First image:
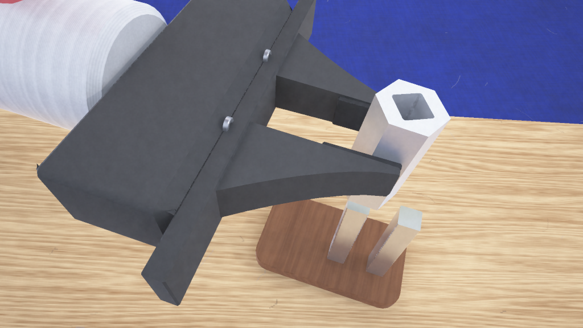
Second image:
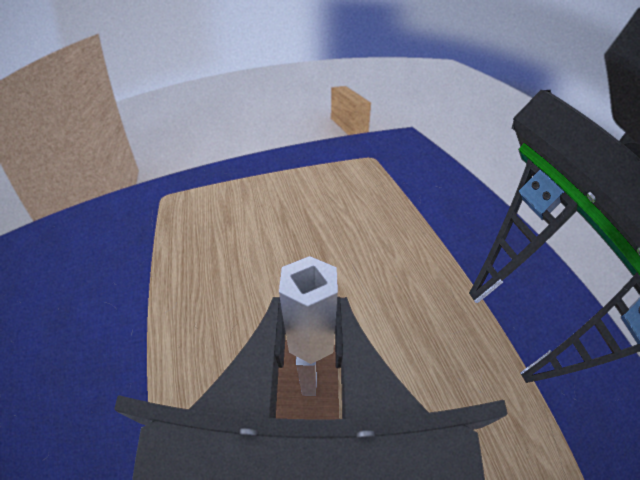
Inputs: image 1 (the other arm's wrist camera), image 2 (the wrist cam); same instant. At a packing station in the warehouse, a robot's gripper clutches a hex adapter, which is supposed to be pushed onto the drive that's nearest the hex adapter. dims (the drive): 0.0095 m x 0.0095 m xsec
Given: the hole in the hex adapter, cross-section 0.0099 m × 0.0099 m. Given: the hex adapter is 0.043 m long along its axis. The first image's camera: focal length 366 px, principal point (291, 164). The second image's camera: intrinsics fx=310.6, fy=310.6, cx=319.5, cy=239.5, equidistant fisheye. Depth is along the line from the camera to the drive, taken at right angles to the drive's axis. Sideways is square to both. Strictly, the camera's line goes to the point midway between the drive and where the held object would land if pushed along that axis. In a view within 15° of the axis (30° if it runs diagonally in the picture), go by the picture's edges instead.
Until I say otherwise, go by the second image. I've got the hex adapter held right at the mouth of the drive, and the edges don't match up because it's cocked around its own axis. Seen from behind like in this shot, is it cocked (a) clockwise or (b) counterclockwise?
b

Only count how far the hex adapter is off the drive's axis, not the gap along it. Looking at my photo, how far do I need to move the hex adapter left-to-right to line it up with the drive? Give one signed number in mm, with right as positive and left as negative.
-3.1 mm

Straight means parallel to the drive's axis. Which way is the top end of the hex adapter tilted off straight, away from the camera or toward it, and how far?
Away from the camera, 4 degrees

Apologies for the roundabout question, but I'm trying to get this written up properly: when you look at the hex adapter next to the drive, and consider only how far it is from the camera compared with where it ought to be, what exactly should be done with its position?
Move it farther from the camera
